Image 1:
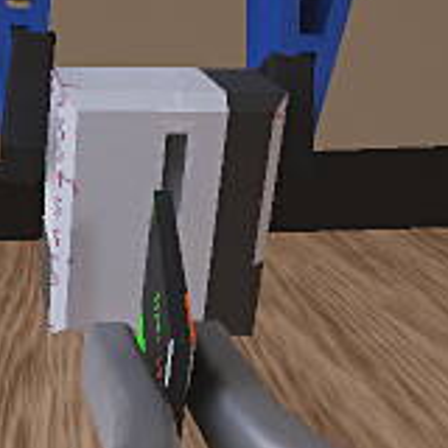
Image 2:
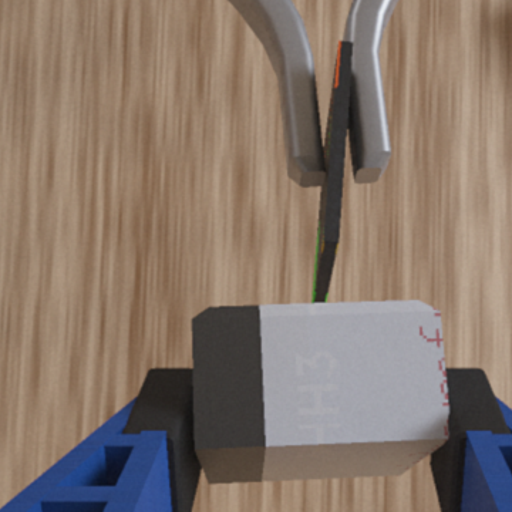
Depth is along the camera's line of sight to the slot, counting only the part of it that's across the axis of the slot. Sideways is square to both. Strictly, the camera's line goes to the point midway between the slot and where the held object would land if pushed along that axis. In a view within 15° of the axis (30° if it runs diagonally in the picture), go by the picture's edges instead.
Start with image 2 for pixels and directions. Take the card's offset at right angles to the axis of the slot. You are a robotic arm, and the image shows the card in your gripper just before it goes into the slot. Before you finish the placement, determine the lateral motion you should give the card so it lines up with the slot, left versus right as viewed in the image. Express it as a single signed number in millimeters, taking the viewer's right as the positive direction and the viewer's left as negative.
-3 mm
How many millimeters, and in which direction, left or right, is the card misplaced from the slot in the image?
3 mm, right
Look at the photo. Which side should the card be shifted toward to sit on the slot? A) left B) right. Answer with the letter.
A
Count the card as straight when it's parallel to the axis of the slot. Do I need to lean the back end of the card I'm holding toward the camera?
Yes.
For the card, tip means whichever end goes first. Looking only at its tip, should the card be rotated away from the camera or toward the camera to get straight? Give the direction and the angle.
Away from the camera, 6°
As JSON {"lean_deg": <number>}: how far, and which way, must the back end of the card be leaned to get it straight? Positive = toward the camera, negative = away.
{"lean_deg": 6}
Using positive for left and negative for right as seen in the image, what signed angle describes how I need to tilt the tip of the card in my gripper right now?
-7°
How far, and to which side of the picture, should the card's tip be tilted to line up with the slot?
7° to the right
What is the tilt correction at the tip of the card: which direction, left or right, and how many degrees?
Right, 7°
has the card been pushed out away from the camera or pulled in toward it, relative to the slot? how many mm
pushed out away from the camera, 4 mm
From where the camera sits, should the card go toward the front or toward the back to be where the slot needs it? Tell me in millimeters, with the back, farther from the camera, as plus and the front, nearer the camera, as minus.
-4 mm
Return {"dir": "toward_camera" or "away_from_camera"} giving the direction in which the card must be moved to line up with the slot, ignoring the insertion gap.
{"dir": "toward_camera"}
